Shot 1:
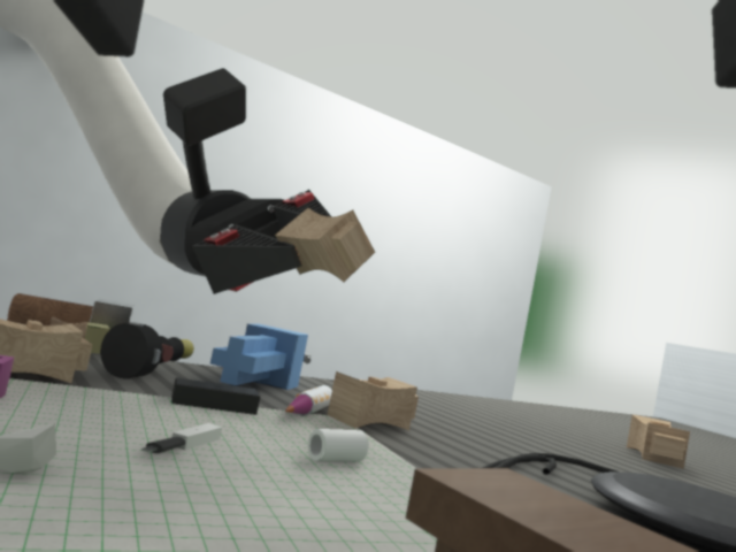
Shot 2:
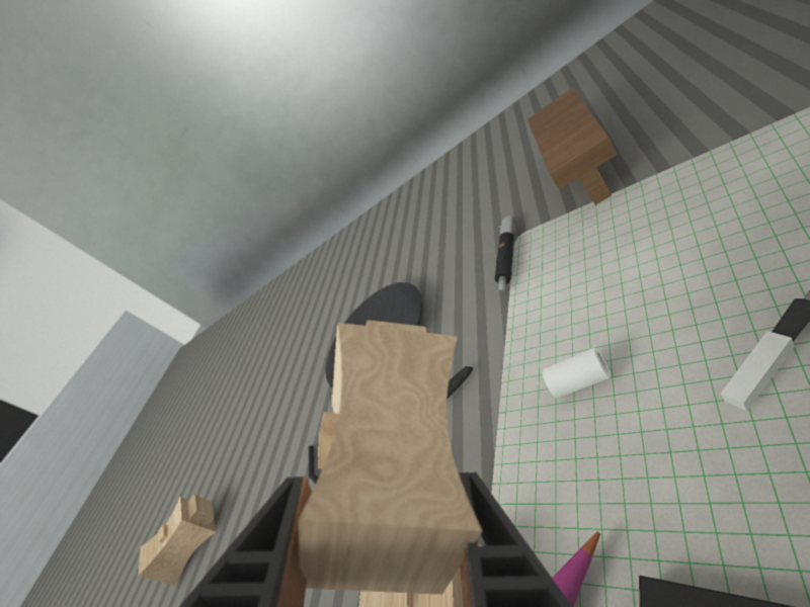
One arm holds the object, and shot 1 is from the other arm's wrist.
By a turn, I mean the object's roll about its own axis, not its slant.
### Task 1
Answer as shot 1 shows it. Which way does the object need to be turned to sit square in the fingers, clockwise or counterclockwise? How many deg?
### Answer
clockwise, 11 deg
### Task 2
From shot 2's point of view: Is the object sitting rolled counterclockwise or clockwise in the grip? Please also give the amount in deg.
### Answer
clockwise, 11 deg
